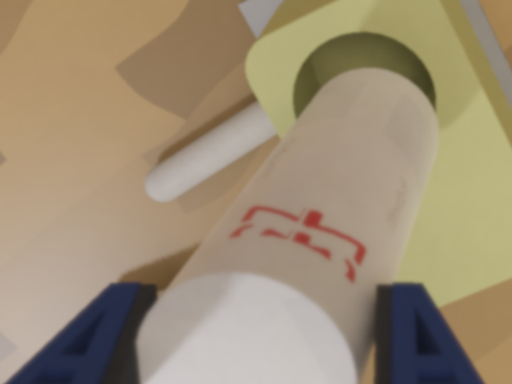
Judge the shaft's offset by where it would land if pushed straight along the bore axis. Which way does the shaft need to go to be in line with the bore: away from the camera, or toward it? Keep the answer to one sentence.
It needs to go toward the camera.

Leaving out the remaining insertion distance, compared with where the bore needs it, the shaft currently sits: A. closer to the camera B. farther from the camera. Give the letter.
B

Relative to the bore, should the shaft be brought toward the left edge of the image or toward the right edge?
It should be brought toward the left edge.

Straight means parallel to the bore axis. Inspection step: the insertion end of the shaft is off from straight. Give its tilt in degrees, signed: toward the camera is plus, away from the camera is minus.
-2°

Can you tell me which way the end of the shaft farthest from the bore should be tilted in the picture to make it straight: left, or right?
Right

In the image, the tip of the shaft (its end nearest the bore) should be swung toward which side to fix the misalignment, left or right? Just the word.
left
